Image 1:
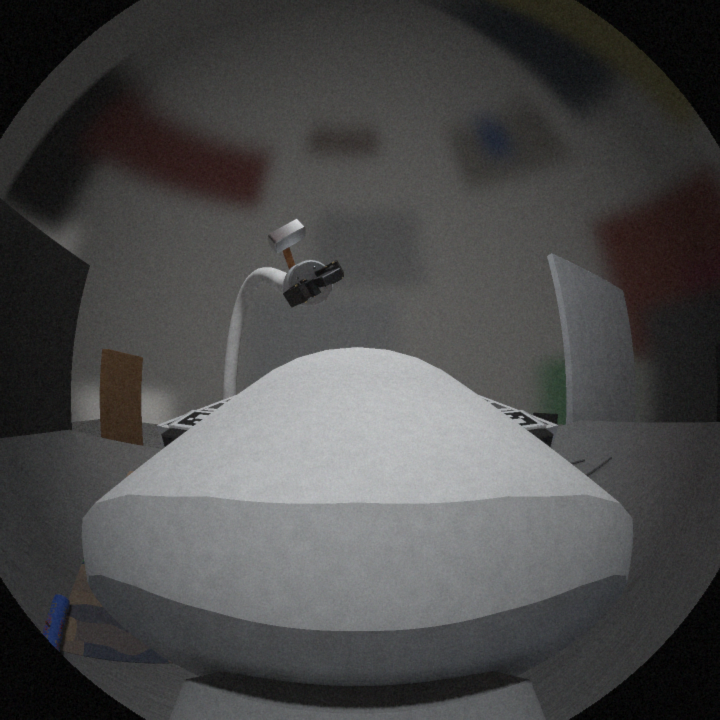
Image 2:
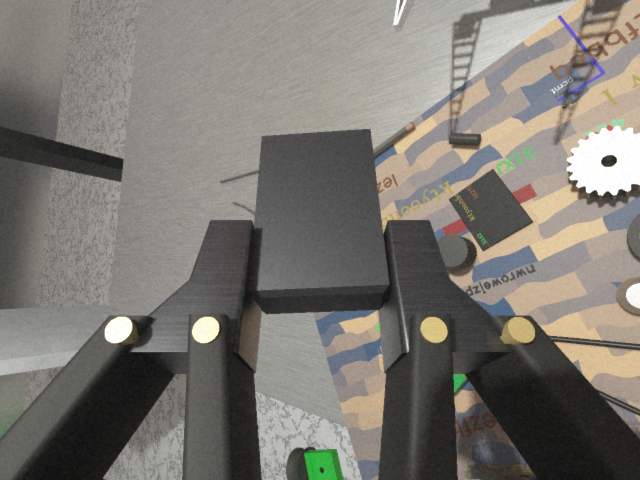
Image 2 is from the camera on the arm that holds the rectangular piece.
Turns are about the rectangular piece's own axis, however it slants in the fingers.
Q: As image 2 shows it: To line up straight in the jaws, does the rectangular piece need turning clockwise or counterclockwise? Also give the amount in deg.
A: clockwise, 4°
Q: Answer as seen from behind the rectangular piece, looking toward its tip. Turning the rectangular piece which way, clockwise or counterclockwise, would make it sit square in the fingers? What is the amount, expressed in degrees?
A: clockwise, 4°
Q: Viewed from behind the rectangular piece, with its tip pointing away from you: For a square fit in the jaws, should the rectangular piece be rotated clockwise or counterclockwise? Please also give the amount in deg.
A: clockwise, 4°
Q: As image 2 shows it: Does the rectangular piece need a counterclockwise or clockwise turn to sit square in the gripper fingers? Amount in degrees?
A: clockwise, 4°
